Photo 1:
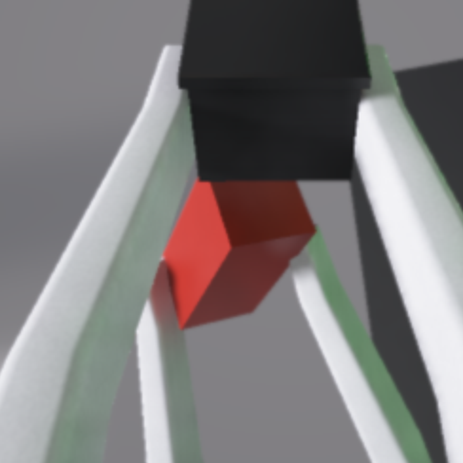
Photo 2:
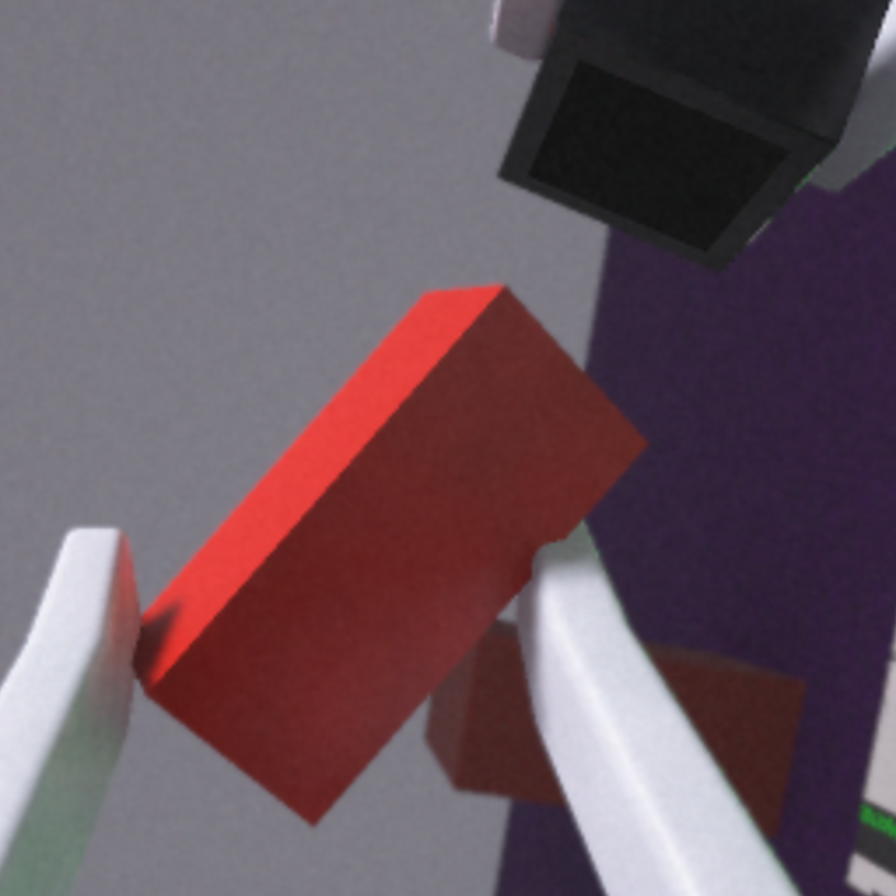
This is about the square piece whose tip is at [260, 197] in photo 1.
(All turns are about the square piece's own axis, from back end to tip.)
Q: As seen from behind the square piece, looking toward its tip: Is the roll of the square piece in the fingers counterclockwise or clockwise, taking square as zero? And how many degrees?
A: 21° clockwise

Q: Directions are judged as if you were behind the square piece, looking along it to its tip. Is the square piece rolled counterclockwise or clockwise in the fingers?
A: Clockwise
